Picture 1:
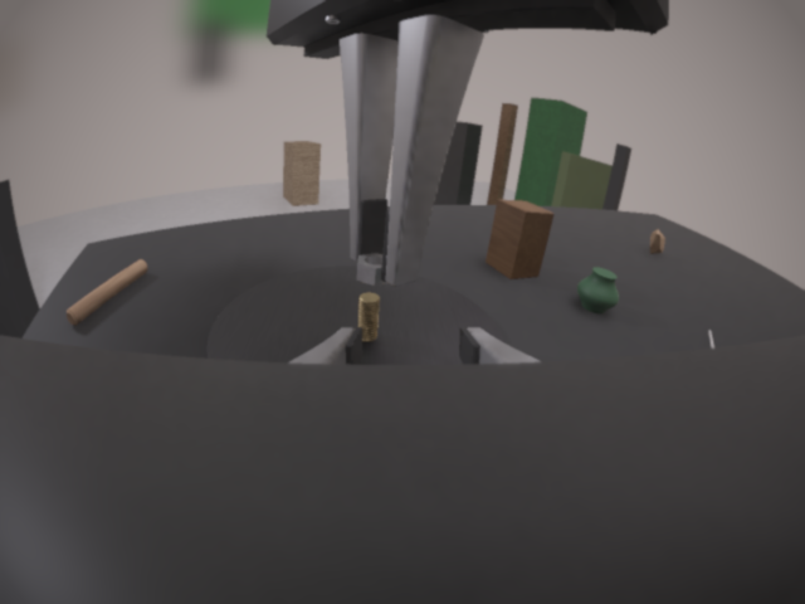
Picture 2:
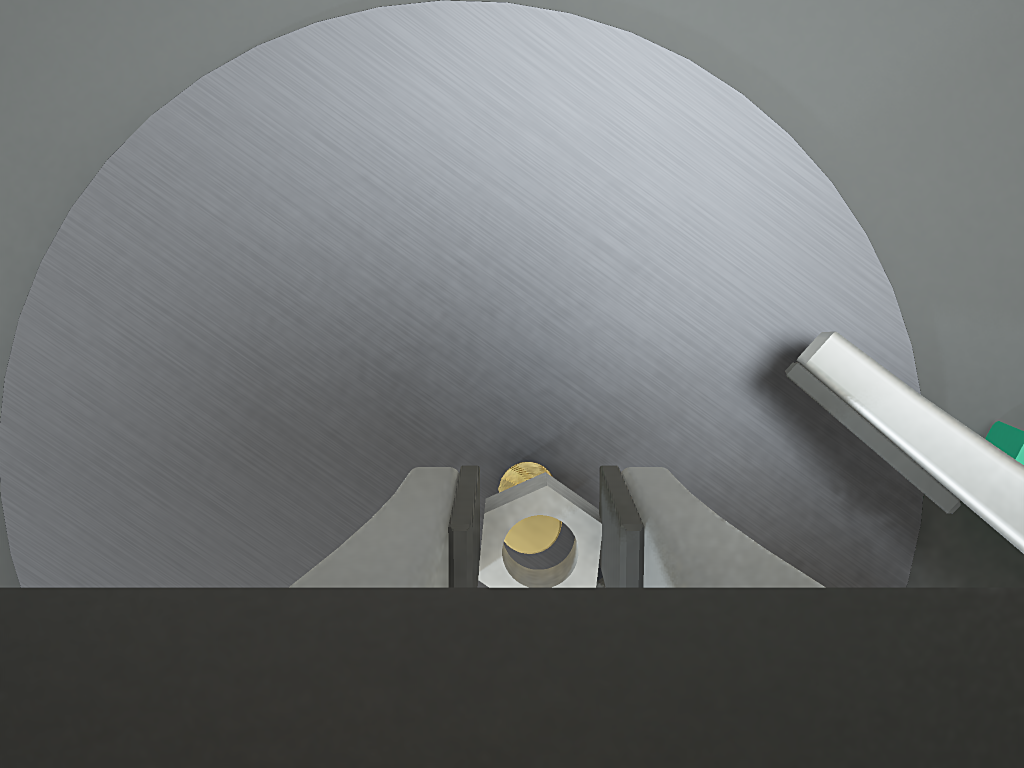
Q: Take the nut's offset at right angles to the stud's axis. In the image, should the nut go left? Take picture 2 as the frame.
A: Yes
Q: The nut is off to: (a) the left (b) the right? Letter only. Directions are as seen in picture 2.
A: b
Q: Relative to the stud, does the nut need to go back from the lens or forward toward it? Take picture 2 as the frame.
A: Back from the lens, 1 mm.
